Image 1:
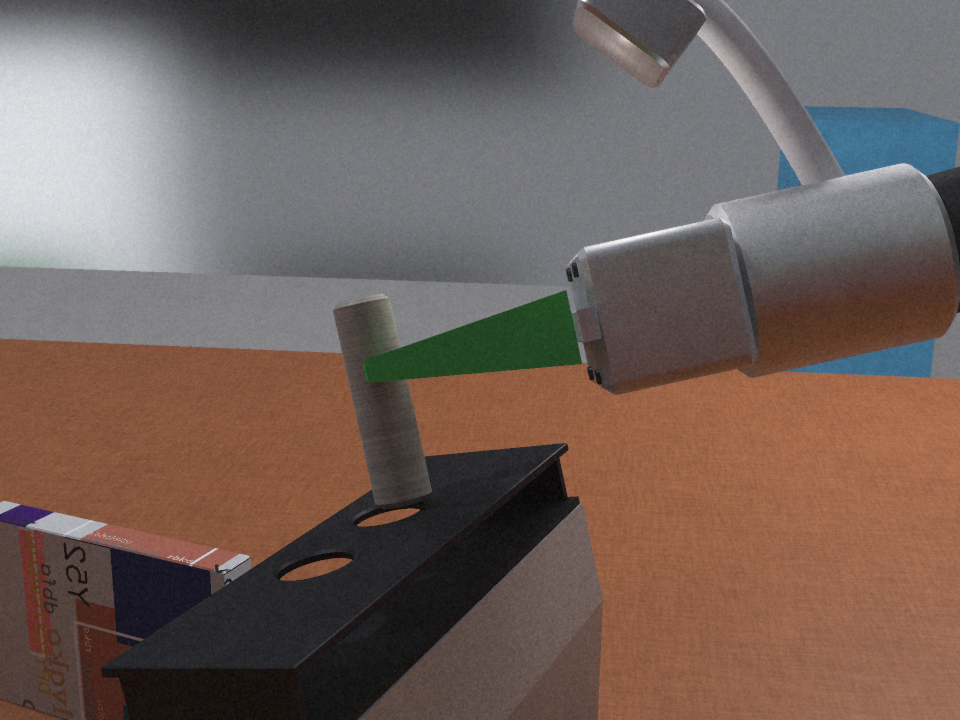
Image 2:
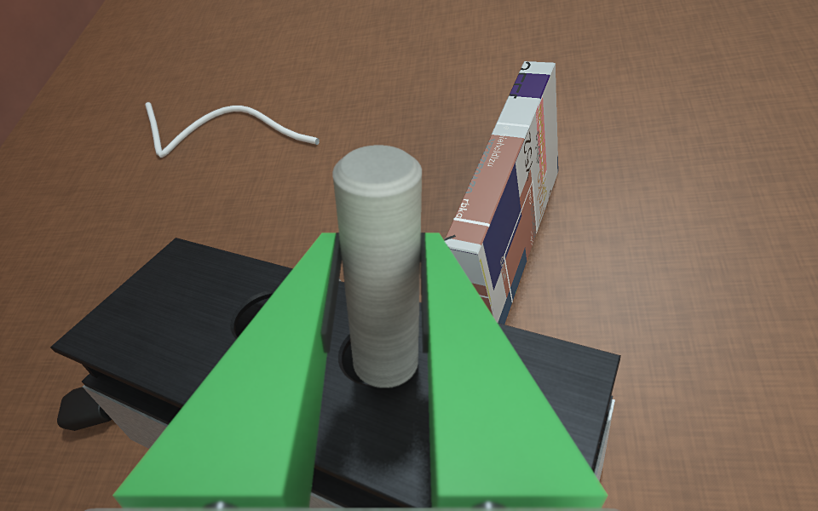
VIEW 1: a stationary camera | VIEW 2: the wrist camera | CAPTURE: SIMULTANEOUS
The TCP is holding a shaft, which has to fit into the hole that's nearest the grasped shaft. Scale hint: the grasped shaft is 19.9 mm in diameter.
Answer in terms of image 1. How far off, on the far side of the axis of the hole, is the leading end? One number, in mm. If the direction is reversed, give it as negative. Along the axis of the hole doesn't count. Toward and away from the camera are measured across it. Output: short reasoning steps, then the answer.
Image 1: leading end at (404, 503), hole at (387, 512)
Image 2: leading end at (385, 364), hole at (378, 351)
Let g be the gap along the axis, d the offset away from image 1's camera, and s the offset to the right in image 1
s ≈ 6.6 mm
In image 1 it looks 1.7 mm out along the axis: 0.97 g + 0.26 d = 1.7
In image 2 it looks 1.2 mm across the axis (right is positive): 0.99 d - 0.13 s = 1.2
Solving: g = 1.2 mm, d = 2.1 mm
So: +2.1
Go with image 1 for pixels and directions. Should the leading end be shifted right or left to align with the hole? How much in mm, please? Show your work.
Leading end at (404, 503), hole at (387, 512)
Gap along the axis ≈ 1.2 mm
Pushed straight in, it lands at (405, 506)
Its miss has a component of 19.3 px right
Scale that way ≈ 2.93 px/mm
Offset = 19.3 / 2.93 = 6.6 mm
So: 6.6 mm left
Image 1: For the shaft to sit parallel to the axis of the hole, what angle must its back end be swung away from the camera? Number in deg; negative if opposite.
-8
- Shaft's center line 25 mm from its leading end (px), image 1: (389, 432)
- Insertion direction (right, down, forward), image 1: [0.21, 0.96, 0.16]
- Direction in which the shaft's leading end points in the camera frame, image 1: [0.21, 0.98, 0.02]
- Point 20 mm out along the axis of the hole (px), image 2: (366, 308)
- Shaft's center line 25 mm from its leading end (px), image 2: (383, 308)
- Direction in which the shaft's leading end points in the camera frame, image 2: [0.00, 0.75, 0.66]
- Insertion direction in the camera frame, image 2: [0.14, 0.74, 0.66]
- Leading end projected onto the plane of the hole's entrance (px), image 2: (386, 366)
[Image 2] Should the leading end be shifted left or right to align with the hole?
Left
